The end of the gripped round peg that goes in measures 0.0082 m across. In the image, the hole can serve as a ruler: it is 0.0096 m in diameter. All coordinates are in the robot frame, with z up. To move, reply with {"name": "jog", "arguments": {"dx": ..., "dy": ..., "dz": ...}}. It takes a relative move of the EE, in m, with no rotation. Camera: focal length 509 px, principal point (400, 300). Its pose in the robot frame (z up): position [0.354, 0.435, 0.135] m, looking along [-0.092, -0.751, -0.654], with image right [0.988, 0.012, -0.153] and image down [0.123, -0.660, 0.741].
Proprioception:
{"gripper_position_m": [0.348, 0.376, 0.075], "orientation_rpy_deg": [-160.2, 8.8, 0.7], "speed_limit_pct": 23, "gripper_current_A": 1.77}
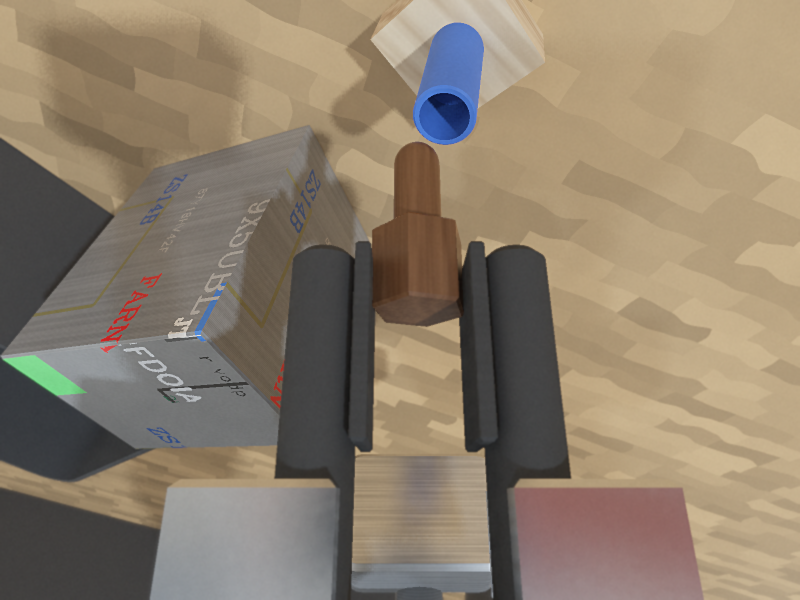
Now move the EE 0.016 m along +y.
{"name": "jog", "arguments": {"dx": 0.000, "dy": 0.016, "dz": 0.000}}
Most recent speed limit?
23%
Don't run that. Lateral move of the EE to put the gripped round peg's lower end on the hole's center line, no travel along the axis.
{"name": "jog", "arguments": {"dx": 0.004, "dy": 0.002, "dz": 0.000}}
